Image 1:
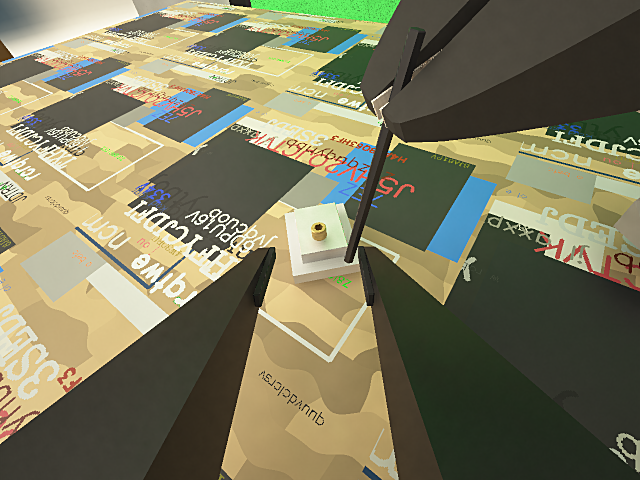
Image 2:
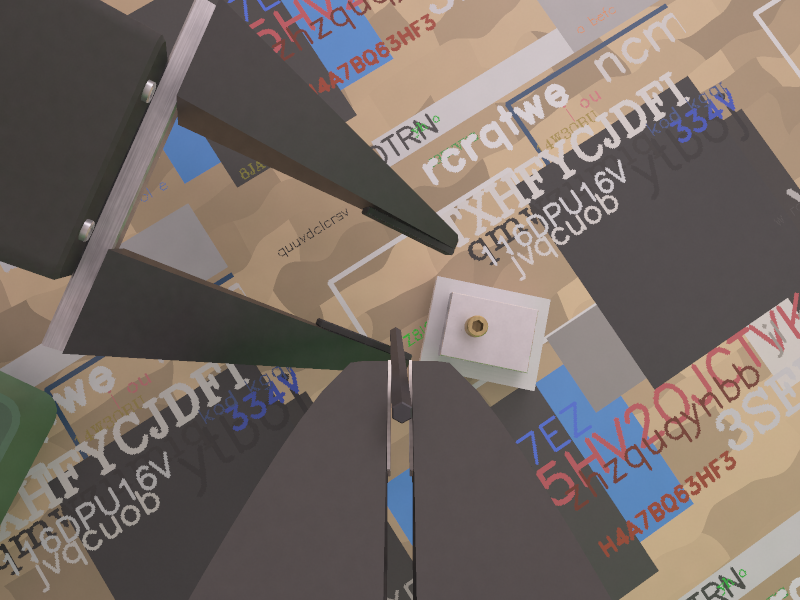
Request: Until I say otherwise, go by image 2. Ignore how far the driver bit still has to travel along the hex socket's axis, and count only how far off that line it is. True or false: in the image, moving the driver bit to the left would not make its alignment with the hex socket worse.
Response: False

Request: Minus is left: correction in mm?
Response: 27 mm

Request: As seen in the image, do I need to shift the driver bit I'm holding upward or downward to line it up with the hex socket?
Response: upward

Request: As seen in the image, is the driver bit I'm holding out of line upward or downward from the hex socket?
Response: downward

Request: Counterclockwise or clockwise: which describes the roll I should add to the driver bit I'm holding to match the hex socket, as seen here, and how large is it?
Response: Clockwise, 12°.

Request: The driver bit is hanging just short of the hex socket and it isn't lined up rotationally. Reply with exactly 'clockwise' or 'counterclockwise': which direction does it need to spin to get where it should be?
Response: clockwise

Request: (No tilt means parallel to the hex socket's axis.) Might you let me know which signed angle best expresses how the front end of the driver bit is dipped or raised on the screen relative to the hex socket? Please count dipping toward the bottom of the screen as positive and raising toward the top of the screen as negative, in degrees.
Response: -12°
